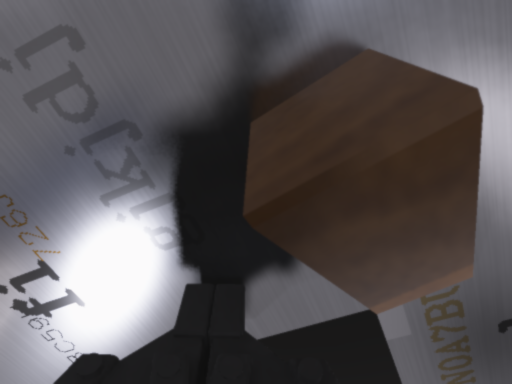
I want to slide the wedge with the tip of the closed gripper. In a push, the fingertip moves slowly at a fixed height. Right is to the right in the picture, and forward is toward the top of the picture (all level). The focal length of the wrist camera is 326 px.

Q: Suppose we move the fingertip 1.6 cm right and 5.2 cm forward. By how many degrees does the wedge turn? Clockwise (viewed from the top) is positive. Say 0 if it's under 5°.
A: 44

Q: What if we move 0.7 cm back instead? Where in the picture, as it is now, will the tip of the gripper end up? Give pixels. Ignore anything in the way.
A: (218, 329)
